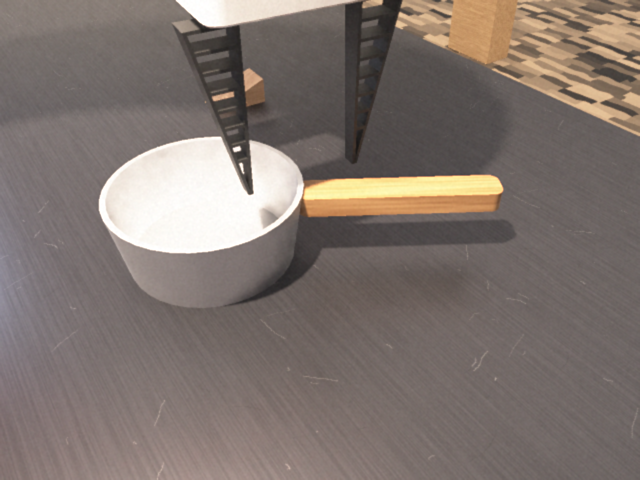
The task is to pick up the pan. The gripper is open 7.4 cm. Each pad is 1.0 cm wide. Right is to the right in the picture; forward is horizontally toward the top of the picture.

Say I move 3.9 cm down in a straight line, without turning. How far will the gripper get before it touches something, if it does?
All the way
